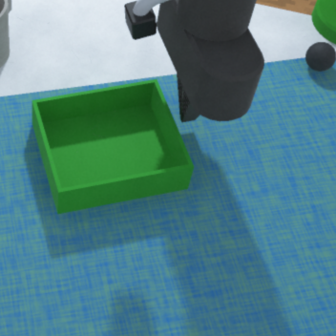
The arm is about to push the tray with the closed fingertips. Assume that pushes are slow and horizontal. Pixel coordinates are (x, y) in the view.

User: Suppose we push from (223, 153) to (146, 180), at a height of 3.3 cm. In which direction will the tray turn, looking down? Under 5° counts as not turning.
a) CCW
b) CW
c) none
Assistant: b

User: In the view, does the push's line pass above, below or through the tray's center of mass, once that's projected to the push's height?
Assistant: Below it

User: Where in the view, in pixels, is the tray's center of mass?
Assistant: (108, 147)

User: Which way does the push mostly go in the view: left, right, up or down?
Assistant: left
